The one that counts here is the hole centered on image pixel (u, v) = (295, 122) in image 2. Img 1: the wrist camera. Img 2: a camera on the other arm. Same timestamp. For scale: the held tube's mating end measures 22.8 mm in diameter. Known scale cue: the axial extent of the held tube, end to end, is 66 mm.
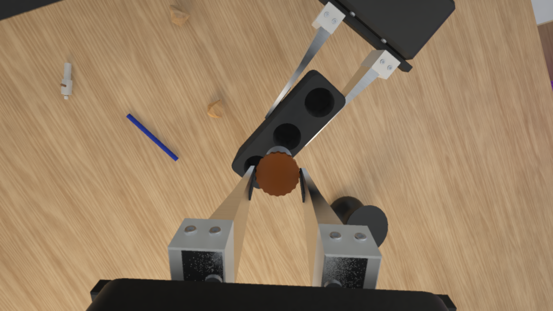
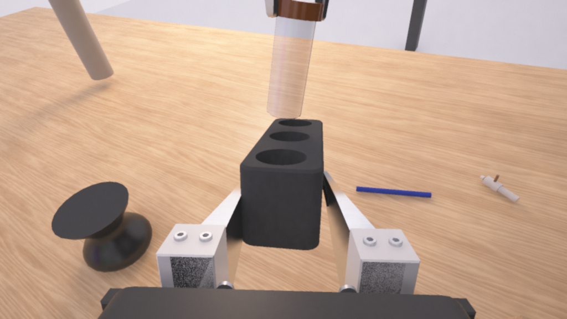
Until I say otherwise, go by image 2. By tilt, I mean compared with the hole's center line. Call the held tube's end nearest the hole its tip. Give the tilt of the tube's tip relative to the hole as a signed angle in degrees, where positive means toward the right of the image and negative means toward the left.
-7°

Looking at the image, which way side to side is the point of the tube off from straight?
Left

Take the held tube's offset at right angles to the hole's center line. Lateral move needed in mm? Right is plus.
8.0 mm

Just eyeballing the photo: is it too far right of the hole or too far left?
It's too far left.

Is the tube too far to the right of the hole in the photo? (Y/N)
N

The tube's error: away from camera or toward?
Toward the camera.

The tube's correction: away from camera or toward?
Away from the camera.

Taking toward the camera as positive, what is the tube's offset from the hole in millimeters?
22.9 mm

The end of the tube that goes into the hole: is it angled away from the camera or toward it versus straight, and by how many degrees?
Away from the camera, 11°
